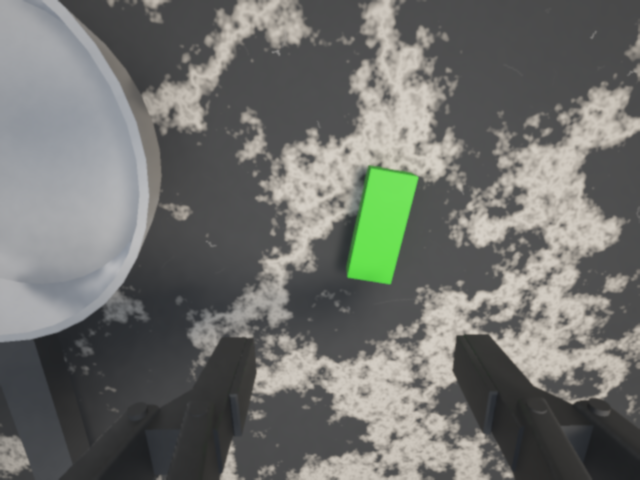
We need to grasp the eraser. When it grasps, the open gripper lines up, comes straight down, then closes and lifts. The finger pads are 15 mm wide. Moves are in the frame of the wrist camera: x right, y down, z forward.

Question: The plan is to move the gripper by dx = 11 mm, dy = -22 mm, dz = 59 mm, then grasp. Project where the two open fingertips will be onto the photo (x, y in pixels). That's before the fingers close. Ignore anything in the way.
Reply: (298, 275) and (434, 273)

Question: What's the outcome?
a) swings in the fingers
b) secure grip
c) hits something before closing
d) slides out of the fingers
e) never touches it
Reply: b

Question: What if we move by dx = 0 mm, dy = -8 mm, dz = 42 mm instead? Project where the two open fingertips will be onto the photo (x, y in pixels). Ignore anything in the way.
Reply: (271, 308) and (420, 307)

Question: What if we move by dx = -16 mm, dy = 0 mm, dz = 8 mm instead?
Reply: (213, 348) and (400, 346)

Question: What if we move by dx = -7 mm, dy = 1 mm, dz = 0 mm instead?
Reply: (235, 356) and (432, 354)

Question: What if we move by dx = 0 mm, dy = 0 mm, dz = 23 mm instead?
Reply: (265, 338) and (433, 336)
